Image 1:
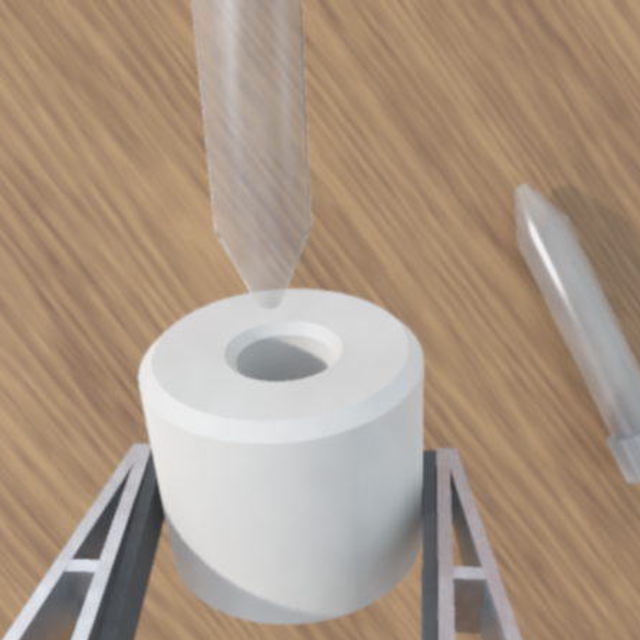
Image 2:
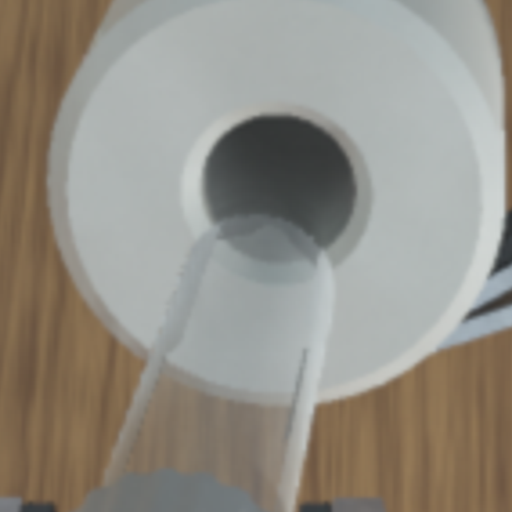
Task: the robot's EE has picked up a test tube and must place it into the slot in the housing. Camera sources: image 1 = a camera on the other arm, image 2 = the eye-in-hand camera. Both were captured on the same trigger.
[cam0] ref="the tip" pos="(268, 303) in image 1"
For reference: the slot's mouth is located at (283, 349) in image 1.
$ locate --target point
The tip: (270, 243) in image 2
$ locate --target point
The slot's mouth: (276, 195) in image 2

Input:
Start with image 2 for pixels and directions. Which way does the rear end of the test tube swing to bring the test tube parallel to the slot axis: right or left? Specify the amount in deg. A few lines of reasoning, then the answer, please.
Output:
Tip at (270, 243)
30 mm back along its center line: (230, 386)
If it were straight, that would be at (238, 394)
The difference has a component of 9.3 px left
At about 14.45 px/mm, that's 9.3 / 14.45 = 0.6 mm
Its rear end leans asin(0.6 / 30) = 1° that way, so its tip points right
Answer: Right, 1°
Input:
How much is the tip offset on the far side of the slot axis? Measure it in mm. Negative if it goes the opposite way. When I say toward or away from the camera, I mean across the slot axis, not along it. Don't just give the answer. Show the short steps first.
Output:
Image 2: tip at (270, 243), slot at (276, 195)
Image 1: tip at (268, 303), slot at (283, 349)
Let g be the gap along the axis, d the offset away from image 2's camera, and s the offset to the right in image 2
s ≈ 0.3 mm
In image 2 it looks 3.8 mm out along the axis: 0.34 g + 0.94 d = 3.8
In image 1 it looks 6.2 mm out along the axis: 0.86 g + 0.4 d - 0.31 s = 6.2
Solving: g = 6.5 mm, d = 1.7 mm
Answer: 1.7
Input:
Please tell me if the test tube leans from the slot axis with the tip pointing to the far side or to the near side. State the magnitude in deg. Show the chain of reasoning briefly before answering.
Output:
If it were straight, the test tube would be seen about 21° from end-on
It's seen about 20° from end-on
Its rear end leans 21 - 20 = 1° to the near side, so its tip points to the far side
Answer: Far side, 1°
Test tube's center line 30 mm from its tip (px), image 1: (252, 68)
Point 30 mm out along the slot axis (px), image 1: (262, 127)
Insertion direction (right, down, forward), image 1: [0.02, 0.81, 0.58]
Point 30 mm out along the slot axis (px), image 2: (246, 334)
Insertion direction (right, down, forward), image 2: [0.05, -0.43, 0.90]
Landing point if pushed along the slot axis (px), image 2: (276, 215)
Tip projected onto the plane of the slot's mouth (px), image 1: (273, 346)
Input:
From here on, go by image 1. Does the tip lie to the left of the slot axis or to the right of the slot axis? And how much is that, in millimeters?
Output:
Left, 1.3 mm
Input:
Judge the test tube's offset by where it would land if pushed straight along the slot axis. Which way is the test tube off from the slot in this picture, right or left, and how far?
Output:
Left, 1.3 mm
